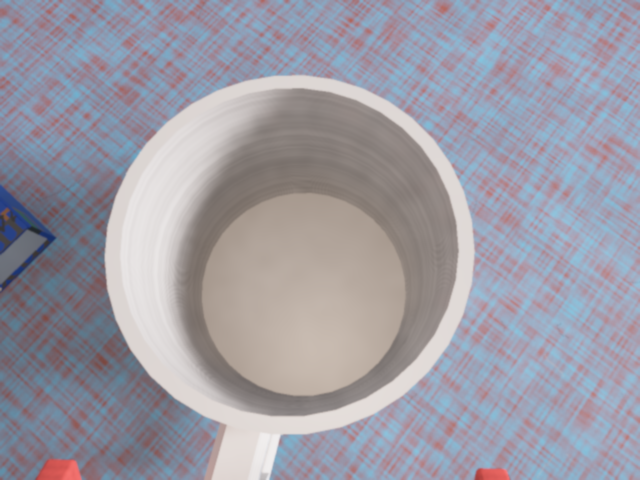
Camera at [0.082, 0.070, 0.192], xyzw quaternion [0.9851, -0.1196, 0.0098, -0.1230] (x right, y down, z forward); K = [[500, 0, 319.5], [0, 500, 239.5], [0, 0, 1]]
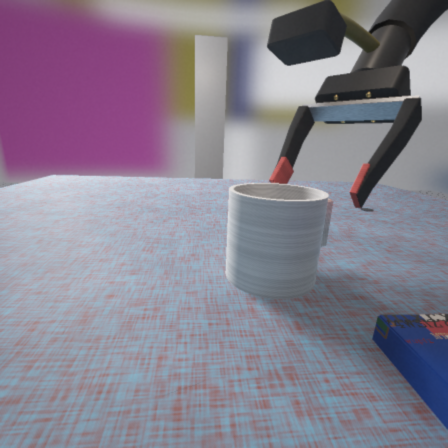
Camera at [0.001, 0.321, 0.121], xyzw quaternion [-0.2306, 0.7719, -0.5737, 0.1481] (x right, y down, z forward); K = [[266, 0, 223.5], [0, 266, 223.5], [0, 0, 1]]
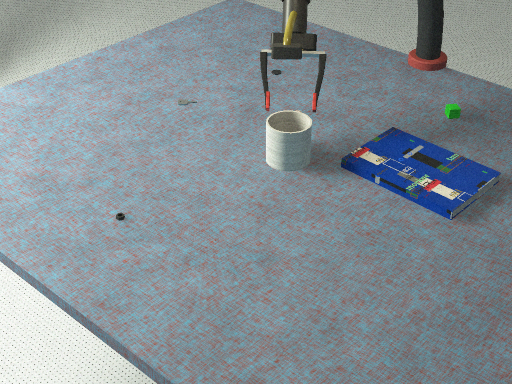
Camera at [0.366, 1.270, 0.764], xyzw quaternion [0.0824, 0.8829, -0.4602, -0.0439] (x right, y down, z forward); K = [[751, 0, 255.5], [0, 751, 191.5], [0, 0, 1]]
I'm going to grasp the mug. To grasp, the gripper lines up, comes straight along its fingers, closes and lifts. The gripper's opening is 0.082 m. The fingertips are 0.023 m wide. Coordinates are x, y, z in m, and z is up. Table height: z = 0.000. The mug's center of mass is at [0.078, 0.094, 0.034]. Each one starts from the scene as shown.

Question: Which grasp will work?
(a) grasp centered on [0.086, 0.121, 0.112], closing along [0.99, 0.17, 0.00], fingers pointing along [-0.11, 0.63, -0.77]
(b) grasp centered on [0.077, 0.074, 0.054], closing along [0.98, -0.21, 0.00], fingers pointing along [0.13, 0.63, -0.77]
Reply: (b)
